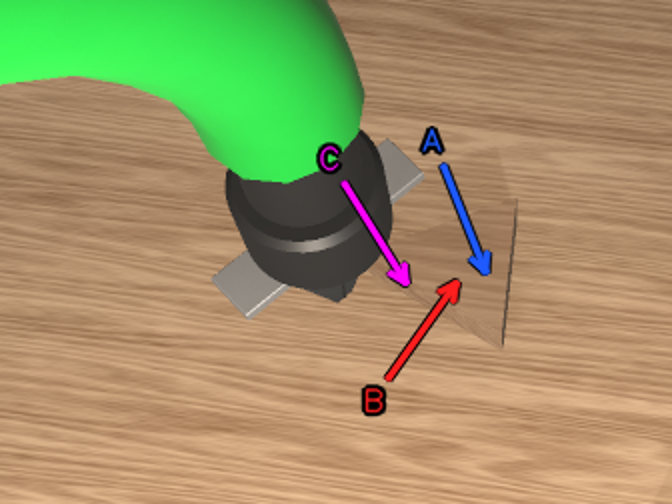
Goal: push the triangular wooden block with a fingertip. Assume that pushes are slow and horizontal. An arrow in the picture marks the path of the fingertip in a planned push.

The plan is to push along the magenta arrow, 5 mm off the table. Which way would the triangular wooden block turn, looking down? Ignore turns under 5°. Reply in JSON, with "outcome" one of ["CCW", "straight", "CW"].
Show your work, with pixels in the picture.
The push goes from (344, 183) to (405, 282).
In the picture, it goes mostly down.
The center of mass is at (461, 270). Projected to the push's height, it's at (462, 276).
The push's line passes left of the center of mass.
Pushing down, left of the center of mass, turns it counterclockwise.
Answer: {"outcome": "CCW"}
